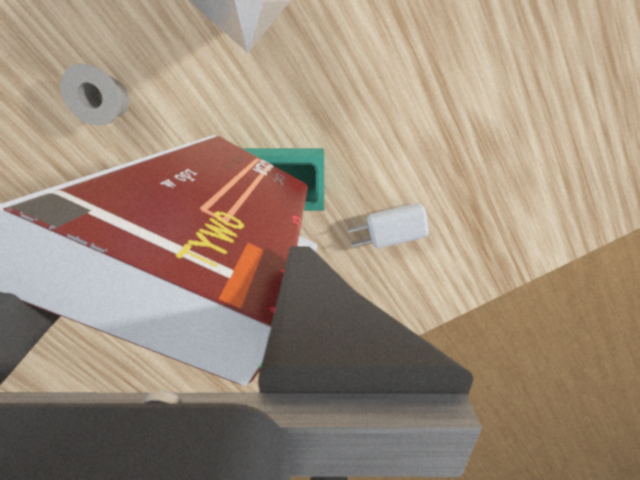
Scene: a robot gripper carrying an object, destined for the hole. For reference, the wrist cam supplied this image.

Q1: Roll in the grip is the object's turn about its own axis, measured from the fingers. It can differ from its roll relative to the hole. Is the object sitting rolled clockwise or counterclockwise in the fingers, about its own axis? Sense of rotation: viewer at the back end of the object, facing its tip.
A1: Clockwise
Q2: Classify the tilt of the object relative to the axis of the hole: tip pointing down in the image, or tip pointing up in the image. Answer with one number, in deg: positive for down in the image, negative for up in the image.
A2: -0.7
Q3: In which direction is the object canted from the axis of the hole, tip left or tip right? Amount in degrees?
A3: Right, 0.3°
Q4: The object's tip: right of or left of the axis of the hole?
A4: Left
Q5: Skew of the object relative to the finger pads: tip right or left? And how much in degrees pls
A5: Right, 0.3°
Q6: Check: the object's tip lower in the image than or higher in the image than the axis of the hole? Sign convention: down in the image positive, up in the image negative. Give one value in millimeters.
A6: -6
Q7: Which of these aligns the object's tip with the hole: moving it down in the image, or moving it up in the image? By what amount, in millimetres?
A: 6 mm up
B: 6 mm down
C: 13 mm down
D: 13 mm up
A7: B
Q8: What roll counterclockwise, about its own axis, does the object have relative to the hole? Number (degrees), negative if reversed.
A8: -29.7
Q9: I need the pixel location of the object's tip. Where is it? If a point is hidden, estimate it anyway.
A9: (256, 176)
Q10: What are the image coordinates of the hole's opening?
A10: (265, 184)
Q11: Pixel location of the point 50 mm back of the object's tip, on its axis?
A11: (234, 201)
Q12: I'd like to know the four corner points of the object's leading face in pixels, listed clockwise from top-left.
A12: (215, 134), (308, 186), (292, 214), (202, 166)
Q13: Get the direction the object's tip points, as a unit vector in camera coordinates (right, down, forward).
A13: [0.01, -0.42, 0.91]
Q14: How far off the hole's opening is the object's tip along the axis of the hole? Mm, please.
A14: 4 mm
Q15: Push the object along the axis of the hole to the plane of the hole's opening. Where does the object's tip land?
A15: (257, 175)
